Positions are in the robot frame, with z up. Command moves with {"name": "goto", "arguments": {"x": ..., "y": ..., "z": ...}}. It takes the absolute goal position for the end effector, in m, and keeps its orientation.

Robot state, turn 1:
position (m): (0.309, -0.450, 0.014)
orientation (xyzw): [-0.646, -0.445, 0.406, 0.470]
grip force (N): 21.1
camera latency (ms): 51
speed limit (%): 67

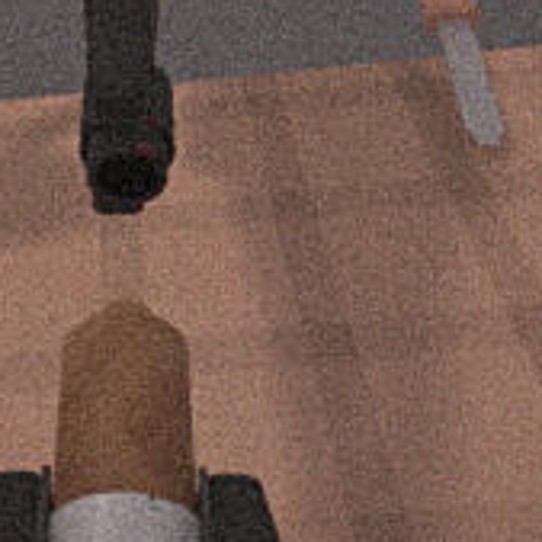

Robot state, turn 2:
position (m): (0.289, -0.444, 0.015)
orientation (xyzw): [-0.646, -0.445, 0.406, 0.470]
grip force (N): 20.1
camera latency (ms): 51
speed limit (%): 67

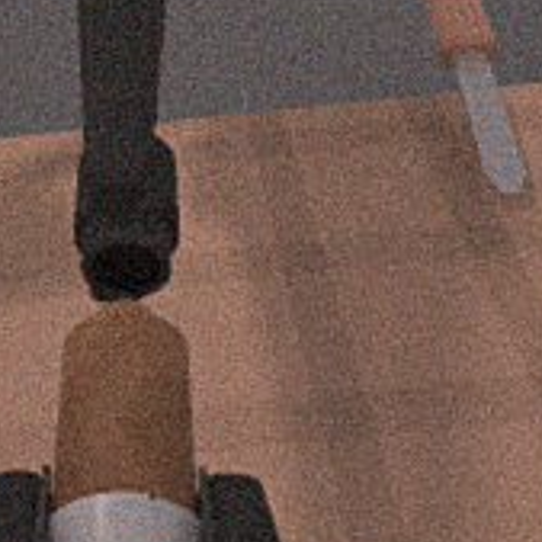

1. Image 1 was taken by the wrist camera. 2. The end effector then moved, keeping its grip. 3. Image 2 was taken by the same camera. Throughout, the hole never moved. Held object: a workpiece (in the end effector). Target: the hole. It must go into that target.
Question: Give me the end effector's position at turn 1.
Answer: (0.309, -0.450, 0.014)
